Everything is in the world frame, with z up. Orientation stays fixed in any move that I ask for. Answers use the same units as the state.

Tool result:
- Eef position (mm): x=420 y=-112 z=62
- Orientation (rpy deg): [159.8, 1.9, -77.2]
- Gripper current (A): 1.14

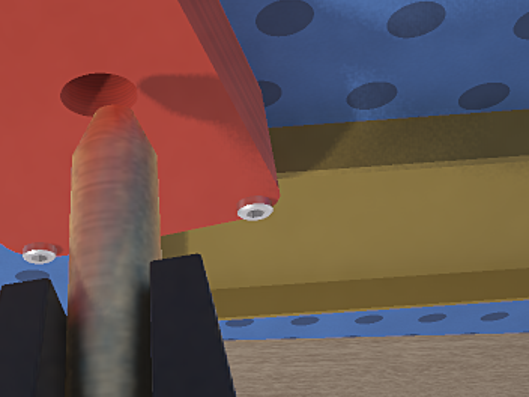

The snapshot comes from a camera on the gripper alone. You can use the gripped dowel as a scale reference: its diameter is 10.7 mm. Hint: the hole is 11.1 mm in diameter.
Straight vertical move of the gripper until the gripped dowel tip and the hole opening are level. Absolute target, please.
x=420 y=-112 z=56
